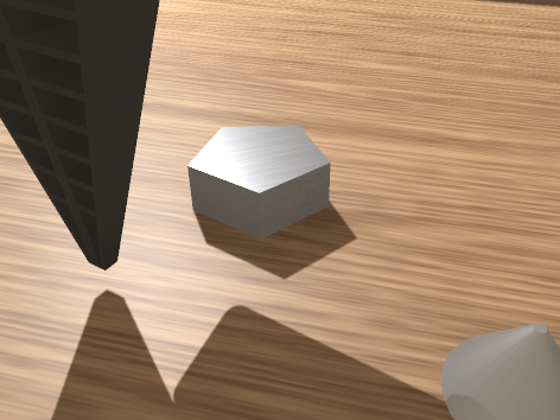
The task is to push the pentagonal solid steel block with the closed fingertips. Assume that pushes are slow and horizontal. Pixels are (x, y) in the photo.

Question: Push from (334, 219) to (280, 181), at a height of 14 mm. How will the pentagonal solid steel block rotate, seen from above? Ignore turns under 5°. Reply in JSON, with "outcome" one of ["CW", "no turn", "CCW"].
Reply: {"outcome": "no turn"}
